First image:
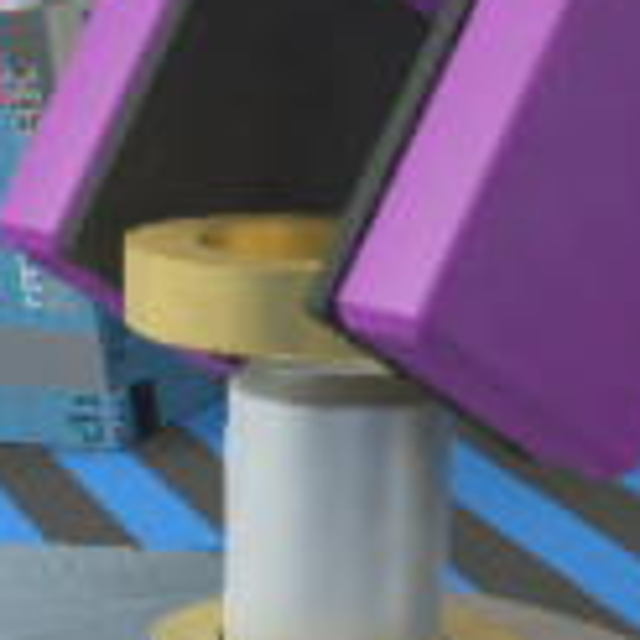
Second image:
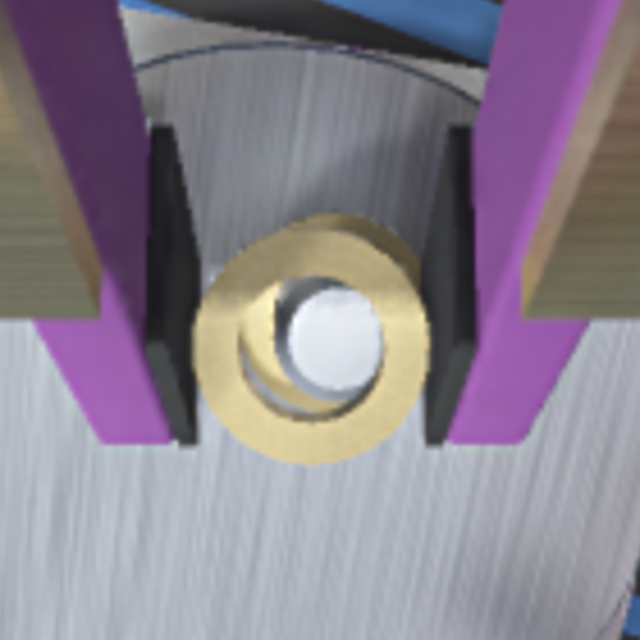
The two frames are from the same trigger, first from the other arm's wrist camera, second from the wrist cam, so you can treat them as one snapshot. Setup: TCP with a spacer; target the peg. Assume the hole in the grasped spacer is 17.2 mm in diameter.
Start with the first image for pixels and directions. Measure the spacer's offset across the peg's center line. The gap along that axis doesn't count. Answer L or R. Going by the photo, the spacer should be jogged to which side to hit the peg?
R
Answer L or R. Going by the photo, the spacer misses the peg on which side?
L
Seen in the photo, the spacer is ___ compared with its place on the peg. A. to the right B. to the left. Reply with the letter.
B
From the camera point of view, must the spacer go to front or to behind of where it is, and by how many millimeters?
To front, 2.7 mm
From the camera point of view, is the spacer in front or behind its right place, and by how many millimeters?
Behind, 2.7 mm
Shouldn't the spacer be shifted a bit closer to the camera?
Yes
